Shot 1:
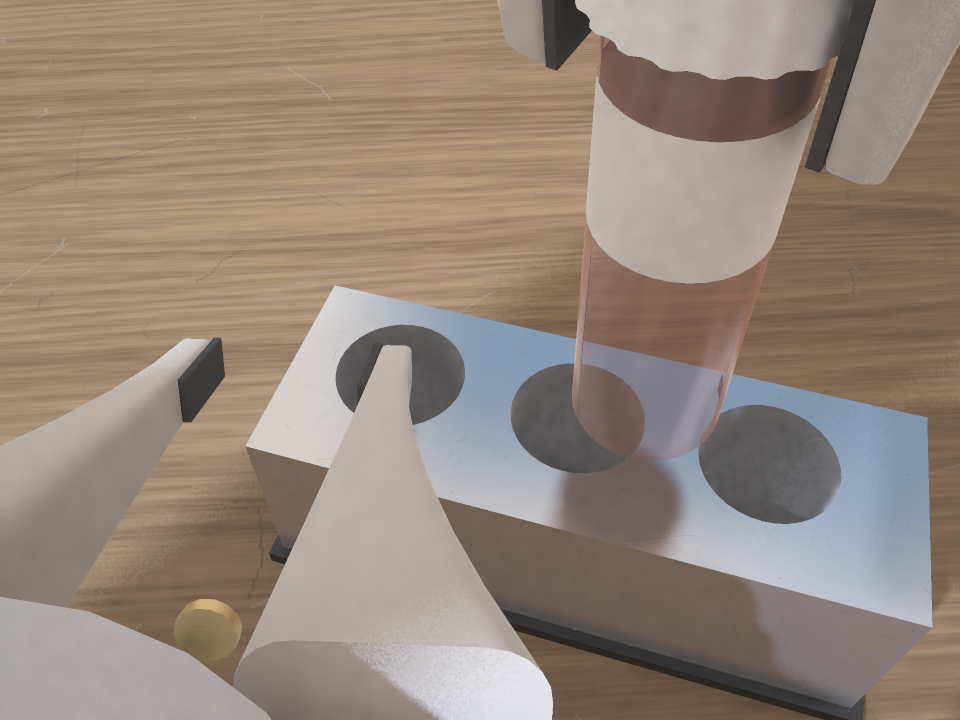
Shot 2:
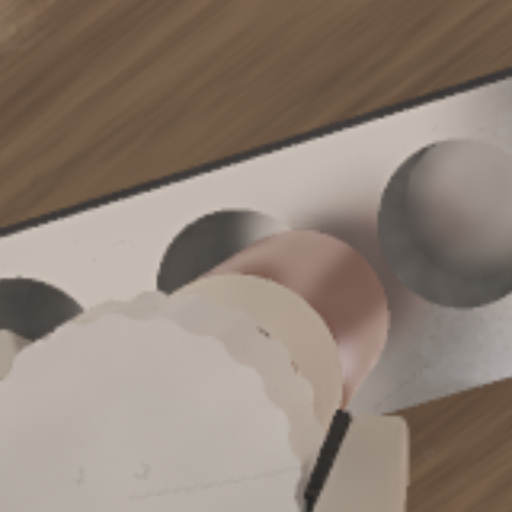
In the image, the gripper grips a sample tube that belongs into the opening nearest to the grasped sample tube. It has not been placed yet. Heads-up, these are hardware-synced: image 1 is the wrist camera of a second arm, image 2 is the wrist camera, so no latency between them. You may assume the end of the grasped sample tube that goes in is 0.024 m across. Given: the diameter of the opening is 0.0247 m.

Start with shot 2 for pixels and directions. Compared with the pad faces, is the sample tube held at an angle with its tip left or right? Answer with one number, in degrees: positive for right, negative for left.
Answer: +1

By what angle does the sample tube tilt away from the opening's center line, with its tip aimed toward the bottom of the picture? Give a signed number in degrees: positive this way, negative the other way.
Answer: -2

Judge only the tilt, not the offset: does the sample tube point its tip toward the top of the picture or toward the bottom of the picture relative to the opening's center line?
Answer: Up

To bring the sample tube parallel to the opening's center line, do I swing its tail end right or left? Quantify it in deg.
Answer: Right, 1°

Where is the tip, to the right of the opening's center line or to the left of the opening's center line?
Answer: Right

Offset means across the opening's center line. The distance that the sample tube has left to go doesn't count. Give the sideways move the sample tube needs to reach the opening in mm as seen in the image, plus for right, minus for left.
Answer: -12 mm

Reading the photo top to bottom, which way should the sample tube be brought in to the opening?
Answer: Toward the top

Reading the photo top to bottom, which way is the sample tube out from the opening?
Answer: Toward the bottom
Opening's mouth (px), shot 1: [577, 415]
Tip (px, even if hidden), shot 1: [644, 401]
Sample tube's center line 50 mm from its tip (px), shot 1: [690, 162]
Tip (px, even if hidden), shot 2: [303, 315]
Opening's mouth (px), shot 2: [239, 292]
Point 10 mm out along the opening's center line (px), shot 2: [225, 301]
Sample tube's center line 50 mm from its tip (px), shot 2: [222, 394]
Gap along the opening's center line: 15 mm
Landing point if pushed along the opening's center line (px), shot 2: [320, 301]
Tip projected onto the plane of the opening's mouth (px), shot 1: [632, 450]
